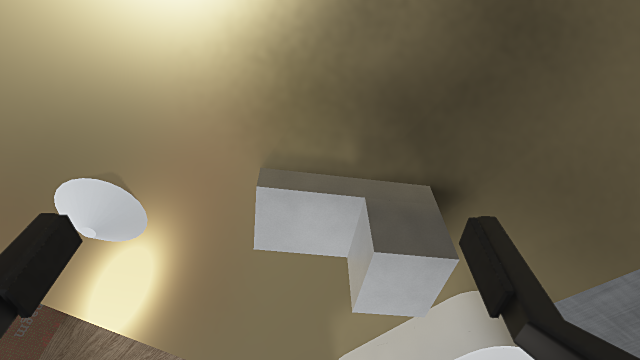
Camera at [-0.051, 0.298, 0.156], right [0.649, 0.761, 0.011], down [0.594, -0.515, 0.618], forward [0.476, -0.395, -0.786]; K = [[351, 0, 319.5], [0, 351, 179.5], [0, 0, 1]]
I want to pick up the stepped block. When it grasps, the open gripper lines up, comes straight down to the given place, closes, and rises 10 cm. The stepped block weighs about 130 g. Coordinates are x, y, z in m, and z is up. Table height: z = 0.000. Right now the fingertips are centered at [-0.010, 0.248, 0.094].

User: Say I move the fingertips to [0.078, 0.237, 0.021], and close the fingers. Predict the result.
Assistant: It's held firmly, and lifts cleanly.

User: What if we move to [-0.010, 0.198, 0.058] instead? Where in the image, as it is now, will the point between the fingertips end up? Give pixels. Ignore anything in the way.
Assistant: [188, 220]

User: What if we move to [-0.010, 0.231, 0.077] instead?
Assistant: [238, 213]

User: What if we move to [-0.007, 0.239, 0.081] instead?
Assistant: [262, 213]

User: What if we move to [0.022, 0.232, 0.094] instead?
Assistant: [308, 307]

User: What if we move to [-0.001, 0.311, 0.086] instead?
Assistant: [518, 84]

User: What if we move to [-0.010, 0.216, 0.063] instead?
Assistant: [217, 205]

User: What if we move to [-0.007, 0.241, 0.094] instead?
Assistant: [262, 248]

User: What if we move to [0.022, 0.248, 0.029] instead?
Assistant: [338, 158]
